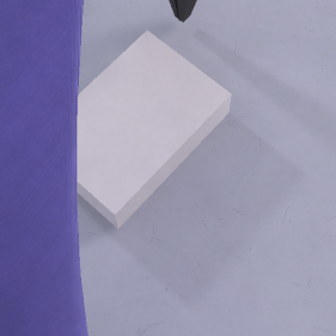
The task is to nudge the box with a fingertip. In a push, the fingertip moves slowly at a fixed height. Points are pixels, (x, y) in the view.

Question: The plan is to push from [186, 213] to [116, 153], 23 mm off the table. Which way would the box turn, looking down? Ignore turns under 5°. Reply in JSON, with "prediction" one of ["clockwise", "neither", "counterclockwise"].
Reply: {"prediction": "clockwise"}
